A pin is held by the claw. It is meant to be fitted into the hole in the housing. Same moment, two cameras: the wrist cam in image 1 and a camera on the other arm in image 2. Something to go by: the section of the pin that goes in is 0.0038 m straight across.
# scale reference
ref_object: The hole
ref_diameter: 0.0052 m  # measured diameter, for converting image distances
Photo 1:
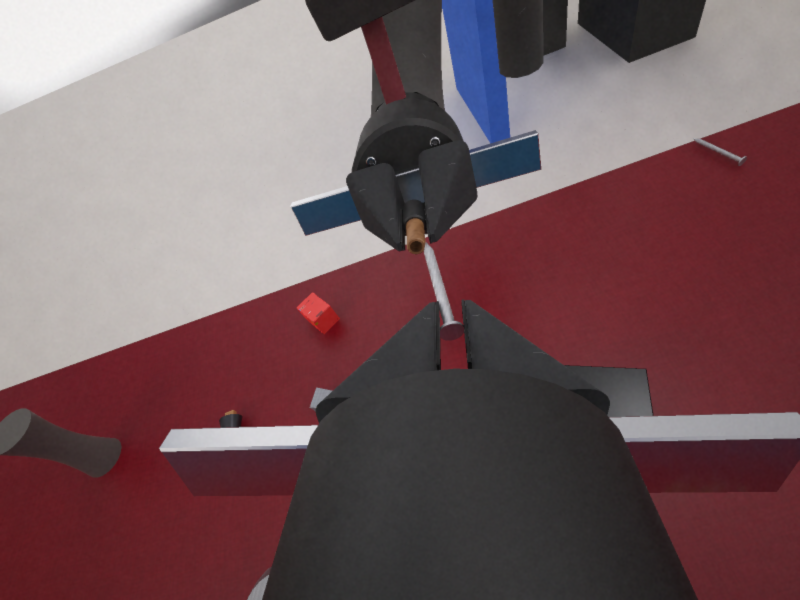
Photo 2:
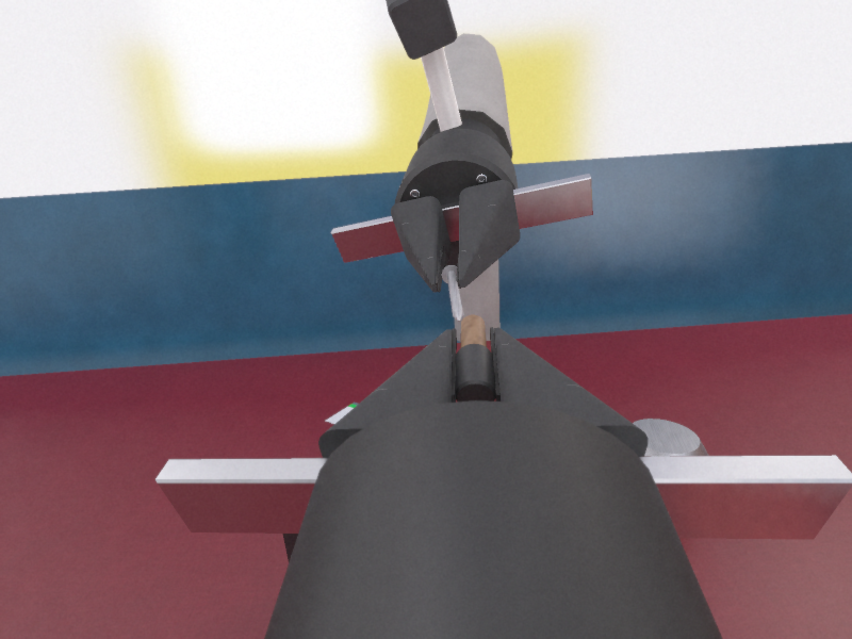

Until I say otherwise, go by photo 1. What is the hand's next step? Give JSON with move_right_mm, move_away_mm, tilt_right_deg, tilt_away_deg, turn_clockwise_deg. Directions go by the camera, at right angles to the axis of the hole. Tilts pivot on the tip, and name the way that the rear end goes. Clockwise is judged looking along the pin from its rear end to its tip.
{"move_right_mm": -4.1, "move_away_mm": 1.7, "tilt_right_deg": -6, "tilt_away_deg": -7, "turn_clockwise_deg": 0}
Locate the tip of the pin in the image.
[426, 243]
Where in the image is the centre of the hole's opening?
[416, 246]
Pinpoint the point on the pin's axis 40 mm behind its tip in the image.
[446, 314]
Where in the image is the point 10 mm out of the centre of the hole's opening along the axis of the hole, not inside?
[417, 259]
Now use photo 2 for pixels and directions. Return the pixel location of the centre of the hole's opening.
[472, 324]
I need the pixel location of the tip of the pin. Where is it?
[459, 321]
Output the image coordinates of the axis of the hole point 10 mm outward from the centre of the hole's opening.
[472, 307]
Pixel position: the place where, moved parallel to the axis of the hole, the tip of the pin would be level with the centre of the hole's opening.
[459, 322]
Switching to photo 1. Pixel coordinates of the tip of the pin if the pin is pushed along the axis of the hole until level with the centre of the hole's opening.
[426, 242]
